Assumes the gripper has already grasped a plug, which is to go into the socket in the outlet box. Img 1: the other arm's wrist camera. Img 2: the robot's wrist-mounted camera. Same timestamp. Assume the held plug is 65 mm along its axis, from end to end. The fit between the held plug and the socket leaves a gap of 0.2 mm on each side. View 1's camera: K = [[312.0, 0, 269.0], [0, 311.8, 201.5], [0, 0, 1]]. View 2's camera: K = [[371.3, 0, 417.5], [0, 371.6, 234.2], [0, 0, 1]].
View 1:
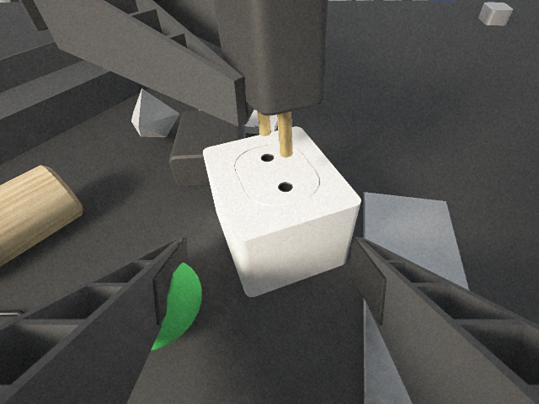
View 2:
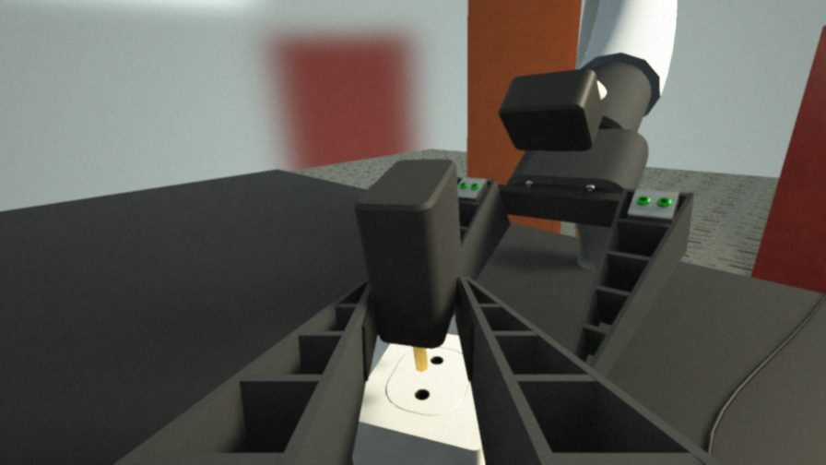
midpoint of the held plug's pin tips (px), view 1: (275, 144)
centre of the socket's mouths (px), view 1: (275, 171)
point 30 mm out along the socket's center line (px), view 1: (274, 99)
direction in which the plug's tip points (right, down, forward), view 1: [0.08, 0.79, 0.60]
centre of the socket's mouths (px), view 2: (430, 376)
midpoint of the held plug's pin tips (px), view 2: (428, 347)
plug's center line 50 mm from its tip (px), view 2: (415, 225)
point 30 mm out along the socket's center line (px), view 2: (427, 306)
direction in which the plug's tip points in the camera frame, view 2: [0.10, 0.88, 0.47]
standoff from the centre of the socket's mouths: 0.0128 m
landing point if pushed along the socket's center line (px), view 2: (429, 376)
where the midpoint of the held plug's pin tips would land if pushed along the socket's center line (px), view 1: (275, 171)

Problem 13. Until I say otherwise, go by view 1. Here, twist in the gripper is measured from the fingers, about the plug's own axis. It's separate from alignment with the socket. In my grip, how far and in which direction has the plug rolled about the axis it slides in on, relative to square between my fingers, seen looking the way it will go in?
16° clockwise

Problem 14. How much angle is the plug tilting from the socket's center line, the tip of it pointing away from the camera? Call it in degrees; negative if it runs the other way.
-8

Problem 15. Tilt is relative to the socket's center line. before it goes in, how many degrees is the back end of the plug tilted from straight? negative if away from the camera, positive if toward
-8°

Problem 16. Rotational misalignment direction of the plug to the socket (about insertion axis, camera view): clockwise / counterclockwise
counterclockwise

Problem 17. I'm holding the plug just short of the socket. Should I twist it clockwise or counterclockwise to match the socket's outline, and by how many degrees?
Clockwise, 2 degrees.

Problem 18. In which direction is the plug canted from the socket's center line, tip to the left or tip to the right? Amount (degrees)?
right, 3°

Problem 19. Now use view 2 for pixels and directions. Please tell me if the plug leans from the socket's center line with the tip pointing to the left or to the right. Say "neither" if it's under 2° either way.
right

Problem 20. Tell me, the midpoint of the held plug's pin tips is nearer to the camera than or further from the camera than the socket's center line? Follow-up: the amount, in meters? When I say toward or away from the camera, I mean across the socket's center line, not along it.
0.0000 m
